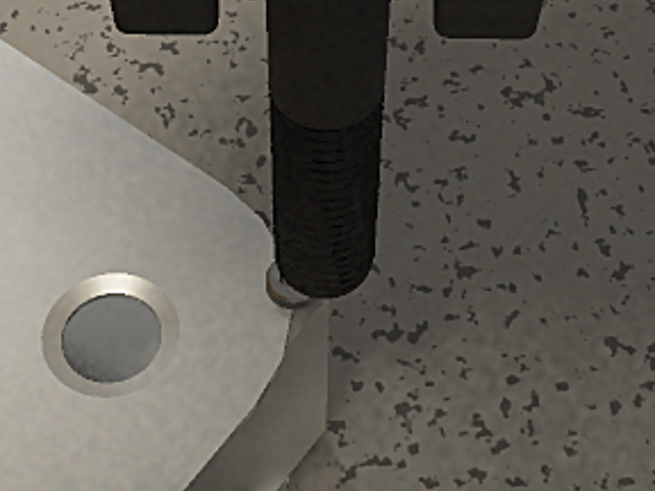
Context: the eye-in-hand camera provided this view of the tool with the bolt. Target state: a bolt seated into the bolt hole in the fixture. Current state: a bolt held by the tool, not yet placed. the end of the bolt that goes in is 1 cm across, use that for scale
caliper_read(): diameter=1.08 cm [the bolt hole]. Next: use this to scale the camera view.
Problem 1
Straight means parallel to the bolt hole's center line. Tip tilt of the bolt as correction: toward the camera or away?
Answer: As correction, the tip should be tilted 2° toward the camera.
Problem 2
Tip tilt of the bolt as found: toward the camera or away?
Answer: As found, the tip is tilted 2° away from the camera.
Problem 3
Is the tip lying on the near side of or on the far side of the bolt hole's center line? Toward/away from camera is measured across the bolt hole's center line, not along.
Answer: near side
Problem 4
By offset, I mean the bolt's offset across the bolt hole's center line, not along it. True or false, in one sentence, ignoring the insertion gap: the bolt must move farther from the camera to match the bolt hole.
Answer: True, it must move farther from the camera.
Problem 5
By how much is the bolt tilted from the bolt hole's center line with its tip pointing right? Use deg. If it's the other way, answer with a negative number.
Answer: 0
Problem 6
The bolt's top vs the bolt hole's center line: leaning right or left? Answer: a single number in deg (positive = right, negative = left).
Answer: 0
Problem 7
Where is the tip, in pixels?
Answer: (324, 256)
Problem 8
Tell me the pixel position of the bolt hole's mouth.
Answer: (110, 333)
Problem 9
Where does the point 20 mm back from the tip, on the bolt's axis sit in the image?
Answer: (326, 147)
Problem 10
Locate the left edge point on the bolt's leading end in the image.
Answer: (275, 261)
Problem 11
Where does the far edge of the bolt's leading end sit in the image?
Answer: (318, 213)
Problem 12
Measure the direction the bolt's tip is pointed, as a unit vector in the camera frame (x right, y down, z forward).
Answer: [-0.03, 0.60, 0.80]
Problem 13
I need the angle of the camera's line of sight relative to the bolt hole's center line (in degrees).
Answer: 28
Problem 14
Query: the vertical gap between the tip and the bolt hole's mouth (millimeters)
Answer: 19.3
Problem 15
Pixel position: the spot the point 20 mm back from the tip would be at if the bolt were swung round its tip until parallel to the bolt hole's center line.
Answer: (326, 140)
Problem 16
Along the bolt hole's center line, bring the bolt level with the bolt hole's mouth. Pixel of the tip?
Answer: (322, 347)
